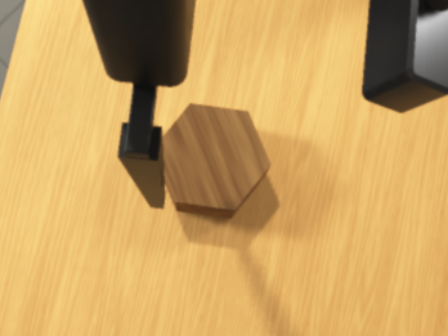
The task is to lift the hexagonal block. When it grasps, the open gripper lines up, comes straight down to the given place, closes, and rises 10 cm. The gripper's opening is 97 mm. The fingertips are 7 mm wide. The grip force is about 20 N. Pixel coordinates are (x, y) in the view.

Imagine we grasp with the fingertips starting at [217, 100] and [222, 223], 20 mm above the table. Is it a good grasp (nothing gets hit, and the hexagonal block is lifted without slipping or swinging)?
Yes.
